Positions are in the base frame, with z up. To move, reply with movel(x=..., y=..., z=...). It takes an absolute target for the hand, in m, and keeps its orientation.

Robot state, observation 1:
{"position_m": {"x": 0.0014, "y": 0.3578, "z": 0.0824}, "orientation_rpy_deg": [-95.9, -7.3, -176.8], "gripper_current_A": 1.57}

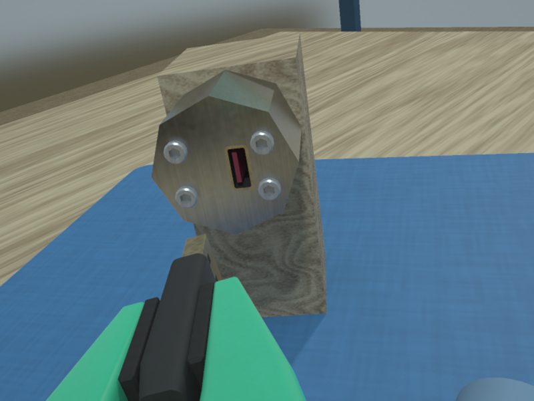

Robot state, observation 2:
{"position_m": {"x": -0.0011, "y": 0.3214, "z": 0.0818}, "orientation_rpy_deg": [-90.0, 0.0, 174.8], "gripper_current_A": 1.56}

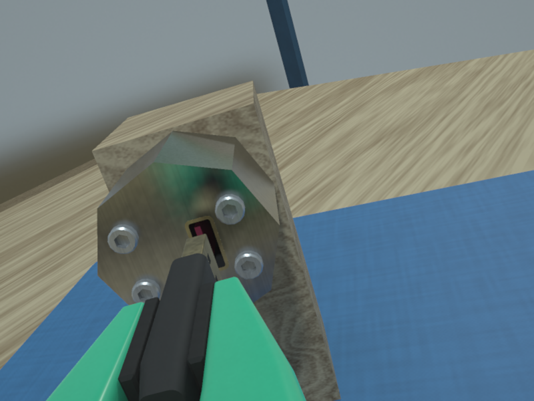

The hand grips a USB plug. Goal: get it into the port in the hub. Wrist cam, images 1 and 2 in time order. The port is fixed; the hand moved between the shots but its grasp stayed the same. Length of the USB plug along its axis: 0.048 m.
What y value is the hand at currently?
0.3214
